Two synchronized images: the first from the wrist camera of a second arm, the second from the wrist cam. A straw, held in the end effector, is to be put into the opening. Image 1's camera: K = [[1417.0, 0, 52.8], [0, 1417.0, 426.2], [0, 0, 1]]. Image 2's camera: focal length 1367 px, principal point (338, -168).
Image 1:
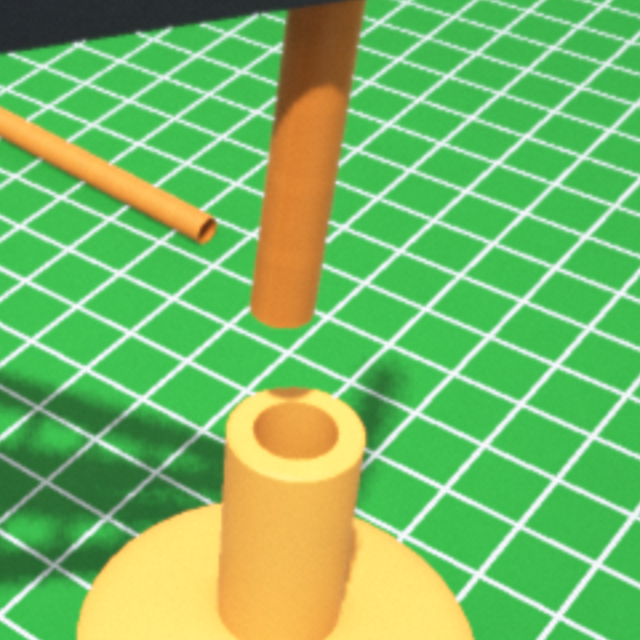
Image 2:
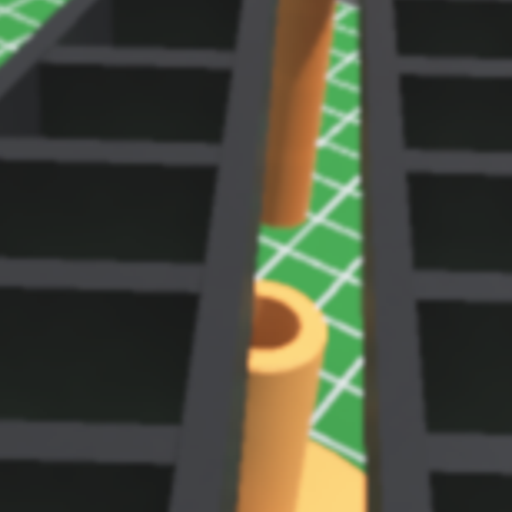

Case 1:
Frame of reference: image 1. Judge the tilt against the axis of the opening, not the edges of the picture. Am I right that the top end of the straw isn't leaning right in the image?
No

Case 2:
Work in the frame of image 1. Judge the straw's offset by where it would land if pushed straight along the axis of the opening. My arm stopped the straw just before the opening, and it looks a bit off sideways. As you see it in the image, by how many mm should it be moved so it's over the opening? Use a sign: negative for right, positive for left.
-2.7 mm

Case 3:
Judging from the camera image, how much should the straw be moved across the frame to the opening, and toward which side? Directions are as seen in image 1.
2.7 mm toward the right

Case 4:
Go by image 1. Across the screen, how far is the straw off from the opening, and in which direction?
2.7 mm to the left
